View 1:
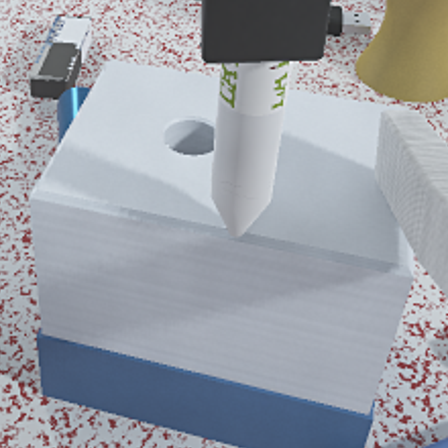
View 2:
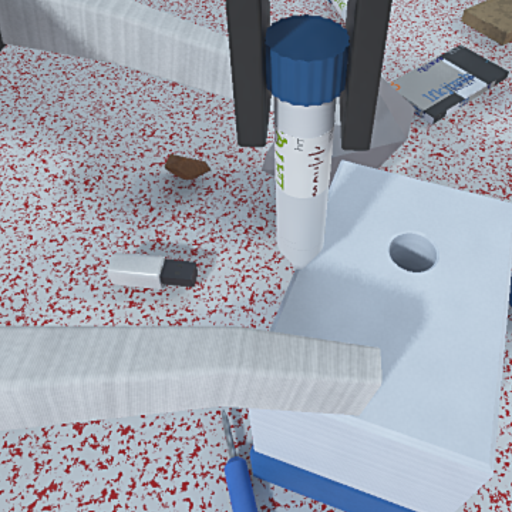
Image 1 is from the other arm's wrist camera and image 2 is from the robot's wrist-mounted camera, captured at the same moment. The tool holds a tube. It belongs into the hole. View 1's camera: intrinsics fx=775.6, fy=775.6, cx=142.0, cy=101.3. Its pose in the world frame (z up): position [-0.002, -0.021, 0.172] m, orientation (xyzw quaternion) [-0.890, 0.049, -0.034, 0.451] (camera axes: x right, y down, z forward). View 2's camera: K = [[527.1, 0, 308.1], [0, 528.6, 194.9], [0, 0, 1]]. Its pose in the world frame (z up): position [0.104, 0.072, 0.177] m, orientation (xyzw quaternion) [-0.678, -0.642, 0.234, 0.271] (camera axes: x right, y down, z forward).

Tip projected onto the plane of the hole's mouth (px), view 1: (235, 232)
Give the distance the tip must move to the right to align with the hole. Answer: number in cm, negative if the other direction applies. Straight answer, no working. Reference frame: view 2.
+2.7
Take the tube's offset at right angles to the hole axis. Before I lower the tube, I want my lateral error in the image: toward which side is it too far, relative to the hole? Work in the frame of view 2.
The left.
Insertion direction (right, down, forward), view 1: [-0.02, 0.81, 0.59]
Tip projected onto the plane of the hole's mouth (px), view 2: (299, 265)
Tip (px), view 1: (235, 231)
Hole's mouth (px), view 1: (191, 135)
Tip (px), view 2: (299, 265)
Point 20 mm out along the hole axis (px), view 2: (428, 199)
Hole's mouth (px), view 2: (413, 250)
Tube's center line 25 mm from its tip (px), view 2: (301, 198)
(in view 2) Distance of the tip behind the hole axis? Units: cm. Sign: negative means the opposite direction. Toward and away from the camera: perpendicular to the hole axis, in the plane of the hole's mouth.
-1.1
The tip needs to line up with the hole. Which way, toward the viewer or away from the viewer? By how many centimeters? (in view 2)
1.1 cm away
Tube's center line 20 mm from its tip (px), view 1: (245, 148)
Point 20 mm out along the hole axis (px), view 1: (197, 57)
